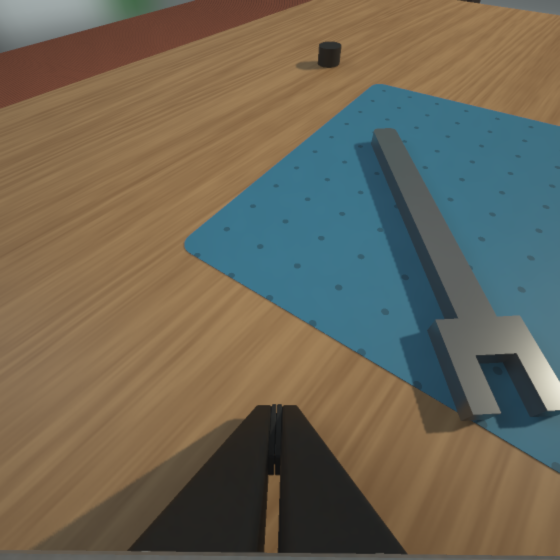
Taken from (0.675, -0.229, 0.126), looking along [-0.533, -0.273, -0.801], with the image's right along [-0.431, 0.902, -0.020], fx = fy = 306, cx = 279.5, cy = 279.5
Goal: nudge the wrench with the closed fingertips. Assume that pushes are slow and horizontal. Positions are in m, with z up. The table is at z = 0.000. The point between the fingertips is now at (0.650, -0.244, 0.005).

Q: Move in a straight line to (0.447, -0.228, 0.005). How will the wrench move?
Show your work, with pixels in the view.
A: The push goes from (277, 411) to (421, 149).
In the view, it goes mostly up.
The center of mass is at (431, 238).
The push's line passes left of the center of mass.
Pushing up, left of the center of mass, turns it clockwise.
Answer: It slides, and turns clockwise by about 15° (seen from above).

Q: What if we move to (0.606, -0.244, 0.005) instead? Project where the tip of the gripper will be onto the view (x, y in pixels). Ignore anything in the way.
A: (319, 318)

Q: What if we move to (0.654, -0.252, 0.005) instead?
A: (253, 412)

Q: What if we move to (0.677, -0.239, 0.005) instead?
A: (257, 497)
